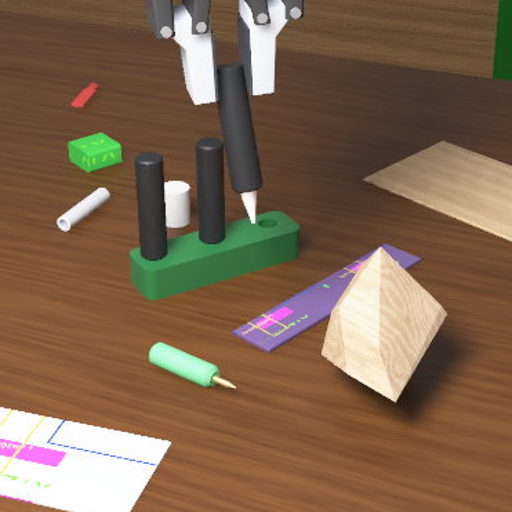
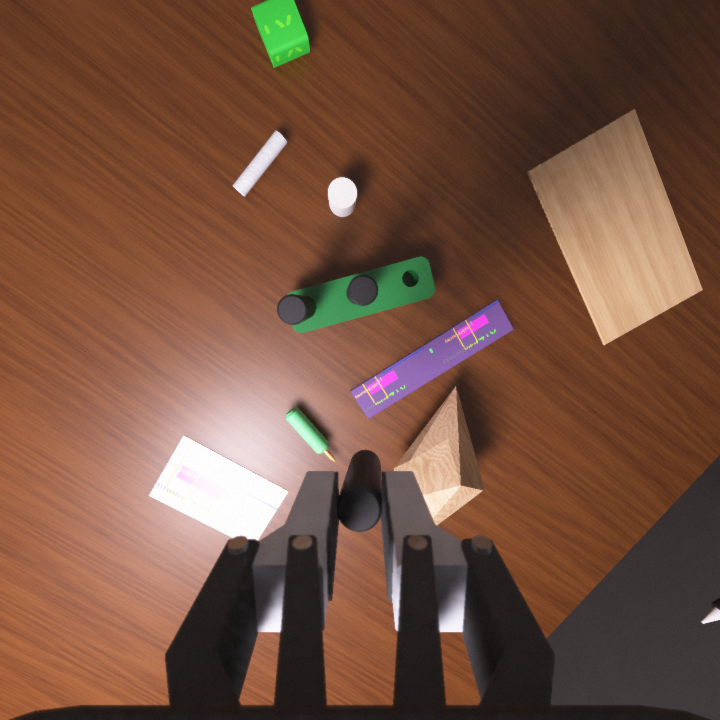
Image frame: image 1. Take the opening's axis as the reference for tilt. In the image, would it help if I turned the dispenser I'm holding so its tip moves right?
No
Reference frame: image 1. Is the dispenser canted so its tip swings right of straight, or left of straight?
Right
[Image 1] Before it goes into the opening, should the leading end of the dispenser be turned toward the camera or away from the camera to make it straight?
away
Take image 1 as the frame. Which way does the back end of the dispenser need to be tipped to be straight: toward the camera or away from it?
The back end needs to be tipped toward the camera.
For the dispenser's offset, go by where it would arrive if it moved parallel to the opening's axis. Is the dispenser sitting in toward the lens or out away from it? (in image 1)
in
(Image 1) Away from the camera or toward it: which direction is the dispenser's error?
Toward the camera.
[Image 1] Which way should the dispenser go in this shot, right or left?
It should go right.
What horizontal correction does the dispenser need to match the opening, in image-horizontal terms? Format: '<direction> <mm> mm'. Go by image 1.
right 7.2 mm
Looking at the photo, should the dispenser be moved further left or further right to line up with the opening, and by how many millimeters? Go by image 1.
Further right, 7.2 mm
